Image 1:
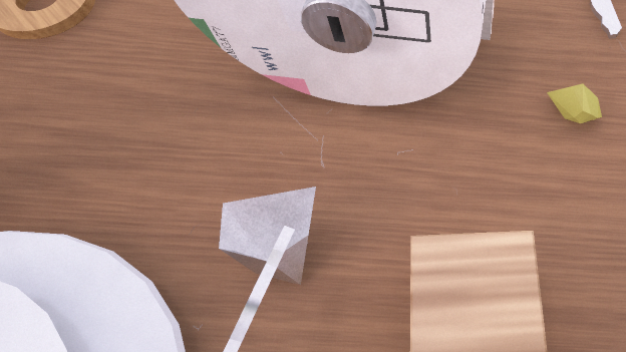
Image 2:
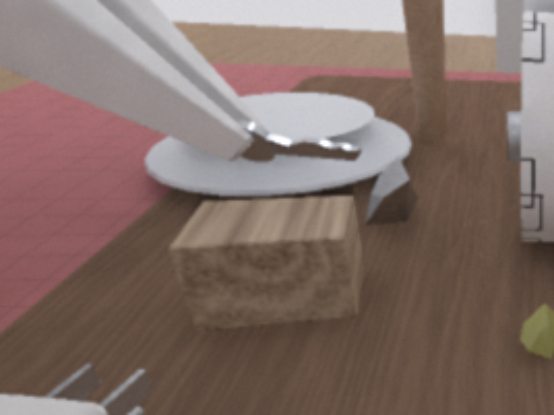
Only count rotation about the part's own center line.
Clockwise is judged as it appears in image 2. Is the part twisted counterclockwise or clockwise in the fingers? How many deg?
Counterclockwise, 24.3°
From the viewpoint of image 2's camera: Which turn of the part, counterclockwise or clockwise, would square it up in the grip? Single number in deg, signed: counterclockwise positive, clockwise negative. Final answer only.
-24.3
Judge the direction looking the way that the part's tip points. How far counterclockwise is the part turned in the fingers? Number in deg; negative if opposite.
-24.3
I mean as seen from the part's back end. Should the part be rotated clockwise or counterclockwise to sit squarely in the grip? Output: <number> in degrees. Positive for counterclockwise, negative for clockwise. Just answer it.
24.3
